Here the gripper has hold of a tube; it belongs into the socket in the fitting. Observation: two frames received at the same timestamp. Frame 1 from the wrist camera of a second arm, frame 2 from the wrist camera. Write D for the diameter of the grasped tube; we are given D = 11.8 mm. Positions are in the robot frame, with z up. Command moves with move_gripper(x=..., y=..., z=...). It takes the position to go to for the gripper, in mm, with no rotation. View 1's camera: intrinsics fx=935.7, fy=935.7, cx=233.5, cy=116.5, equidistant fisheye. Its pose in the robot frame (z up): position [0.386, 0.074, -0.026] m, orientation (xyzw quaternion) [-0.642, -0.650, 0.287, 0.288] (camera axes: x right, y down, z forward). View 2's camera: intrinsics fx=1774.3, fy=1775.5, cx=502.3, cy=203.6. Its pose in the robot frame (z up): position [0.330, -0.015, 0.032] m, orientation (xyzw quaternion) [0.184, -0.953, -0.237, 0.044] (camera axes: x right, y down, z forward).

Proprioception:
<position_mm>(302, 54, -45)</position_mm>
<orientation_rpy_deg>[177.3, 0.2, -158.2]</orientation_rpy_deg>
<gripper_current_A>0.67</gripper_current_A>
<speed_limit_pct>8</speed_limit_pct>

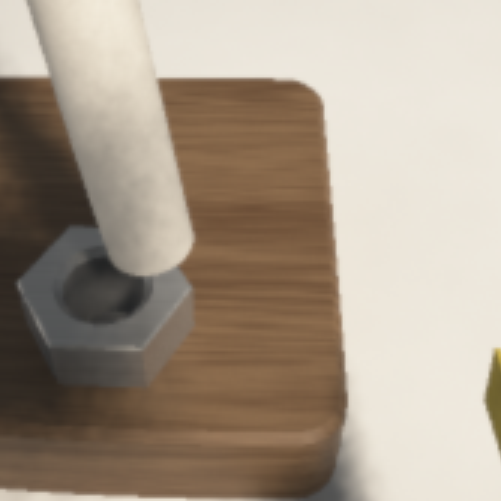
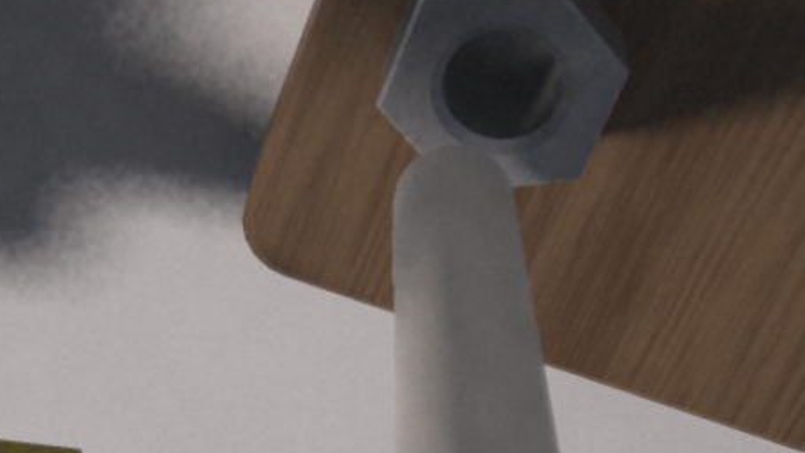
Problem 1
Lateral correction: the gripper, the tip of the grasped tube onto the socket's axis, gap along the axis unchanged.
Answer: move_gripper(x=300, y=46, z=-45)

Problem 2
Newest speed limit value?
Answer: 8%
